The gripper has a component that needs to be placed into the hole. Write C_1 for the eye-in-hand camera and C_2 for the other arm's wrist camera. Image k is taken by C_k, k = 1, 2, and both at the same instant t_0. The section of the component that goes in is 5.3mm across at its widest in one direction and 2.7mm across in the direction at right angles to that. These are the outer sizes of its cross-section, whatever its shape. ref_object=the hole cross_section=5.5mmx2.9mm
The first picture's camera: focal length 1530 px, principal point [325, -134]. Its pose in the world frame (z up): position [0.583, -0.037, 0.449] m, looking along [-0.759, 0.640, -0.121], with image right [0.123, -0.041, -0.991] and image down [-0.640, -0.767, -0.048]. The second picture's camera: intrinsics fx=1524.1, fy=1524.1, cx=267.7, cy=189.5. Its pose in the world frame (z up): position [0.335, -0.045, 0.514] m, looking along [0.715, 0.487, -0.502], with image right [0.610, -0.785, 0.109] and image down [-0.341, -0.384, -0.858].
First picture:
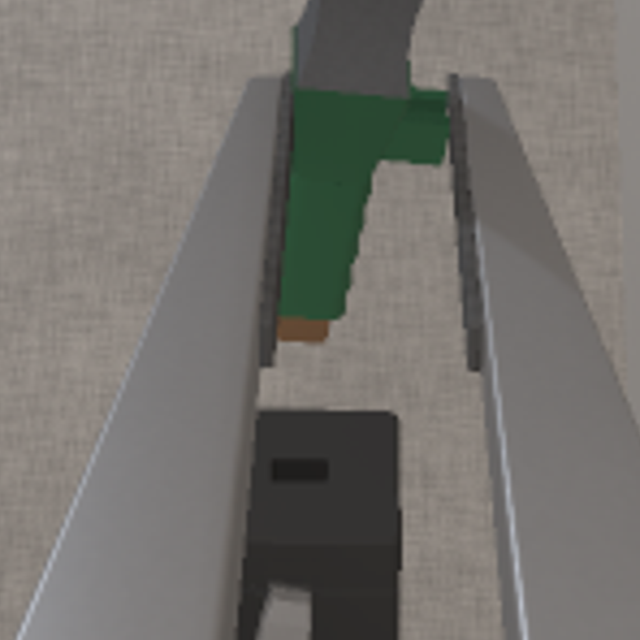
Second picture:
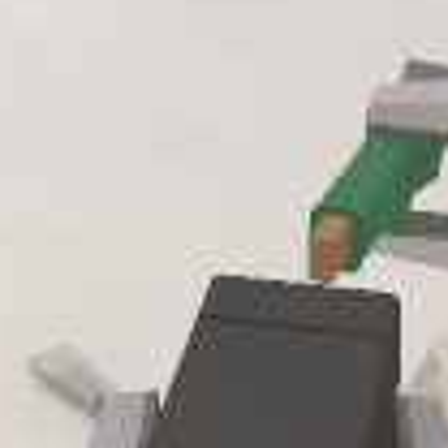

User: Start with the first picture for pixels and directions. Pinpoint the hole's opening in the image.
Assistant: [299, 470]
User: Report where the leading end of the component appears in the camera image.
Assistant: [298, 331]
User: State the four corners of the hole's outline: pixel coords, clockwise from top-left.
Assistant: [272, 458], [328, 459], [327, 482], [270, 481]
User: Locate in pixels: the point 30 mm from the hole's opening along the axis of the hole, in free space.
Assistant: [294, 218]
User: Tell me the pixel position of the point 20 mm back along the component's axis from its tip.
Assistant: [328, 177]
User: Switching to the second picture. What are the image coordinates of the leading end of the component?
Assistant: [320, 261]
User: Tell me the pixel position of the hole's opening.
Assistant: [307, 365]
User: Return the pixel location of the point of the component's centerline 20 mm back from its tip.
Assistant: [377, 180]
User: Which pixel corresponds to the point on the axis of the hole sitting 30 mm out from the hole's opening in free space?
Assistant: [359, 182]
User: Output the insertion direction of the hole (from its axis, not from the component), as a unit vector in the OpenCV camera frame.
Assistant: [-0.21, 0.56, -0.80]
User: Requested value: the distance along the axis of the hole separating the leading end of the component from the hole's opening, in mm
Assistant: 15.8
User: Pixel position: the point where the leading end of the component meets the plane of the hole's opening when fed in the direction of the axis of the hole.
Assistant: [289, 364]
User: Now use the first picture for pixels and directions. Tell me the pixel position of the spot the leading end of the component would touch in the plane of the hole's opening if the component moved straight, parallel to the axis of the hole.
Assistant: [300, 457]
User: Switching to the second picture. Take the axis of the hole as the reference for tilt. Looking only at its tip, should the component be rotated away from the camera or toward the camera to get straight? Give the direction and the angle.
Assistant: Away from the camera, 7°
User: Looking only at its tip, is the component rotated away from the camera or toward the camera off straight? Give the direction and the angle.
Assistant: Toward the camera, 7°
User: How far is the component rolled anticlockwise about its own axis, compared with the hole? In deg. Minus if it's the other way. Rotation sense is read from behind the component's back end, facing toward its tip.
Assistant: 3
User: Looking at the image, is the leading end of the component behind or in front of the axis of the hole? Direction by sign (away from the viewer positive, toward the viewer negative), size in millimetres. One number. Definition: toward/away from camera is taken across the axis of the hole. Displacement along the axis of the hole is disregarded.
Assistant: 0.4
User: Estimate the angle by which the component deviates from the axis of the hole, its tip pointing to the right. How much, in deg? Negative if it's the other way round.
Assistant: -10
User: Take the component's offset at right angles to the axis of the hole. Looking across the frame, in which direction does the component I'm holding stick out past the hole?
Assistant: To the left.
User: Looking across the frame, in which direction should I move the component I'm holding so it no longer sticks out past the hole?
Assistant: To the right.
